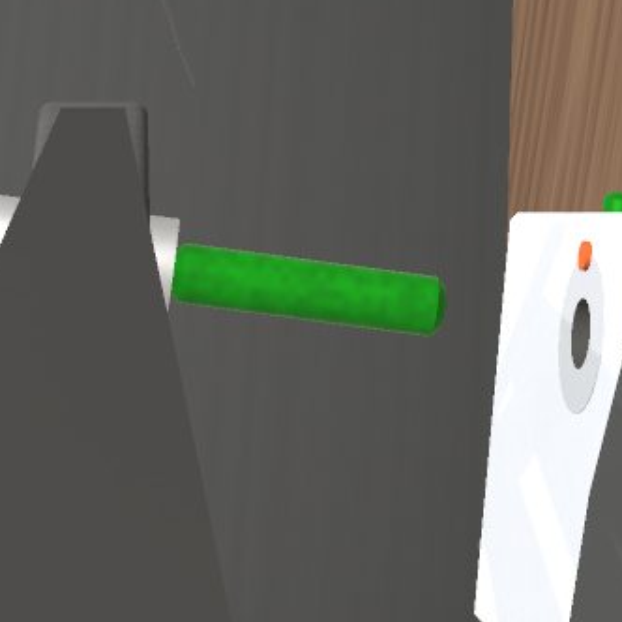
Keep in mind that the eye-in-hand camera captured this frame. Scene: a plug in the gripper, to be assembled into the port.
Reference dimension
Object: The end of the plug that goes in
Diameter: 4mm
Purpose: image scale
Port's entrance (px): (581, 333)
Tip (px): (442, 307)
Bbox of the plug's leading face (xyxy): [438, 287, 446, 328]
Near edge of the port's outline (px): (590, 334)
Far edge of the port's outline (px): (571, 332)
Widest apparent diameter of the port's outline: 71 px
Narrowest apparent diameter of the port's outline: 19 px
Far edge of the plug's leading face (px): (438, 307)
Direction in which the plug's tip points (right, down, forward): [0.99, 0.13, -0.02]
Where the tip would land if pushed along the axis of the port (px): (583, 321)
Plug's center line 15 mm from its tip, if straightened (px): (217, 286)
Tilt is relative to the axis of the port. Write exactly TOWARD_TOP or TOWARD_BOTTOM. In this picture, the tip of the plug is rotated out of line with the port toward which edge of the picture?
TOWARD_BOTTOM
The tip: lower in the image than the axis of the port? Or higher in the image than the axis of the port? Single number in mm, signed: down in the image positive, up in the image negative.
-0.8
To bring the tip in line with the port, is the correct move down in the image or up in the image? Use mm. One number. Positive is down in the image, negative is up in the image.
+0.8
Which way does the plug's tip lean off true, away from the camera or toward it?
Toward
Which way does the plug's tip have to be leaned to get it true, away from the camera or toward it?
Away
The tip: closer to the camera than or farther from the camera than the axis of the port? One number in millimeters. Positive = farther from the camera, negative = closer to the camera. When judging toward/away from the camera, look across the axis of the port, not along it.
-0.4
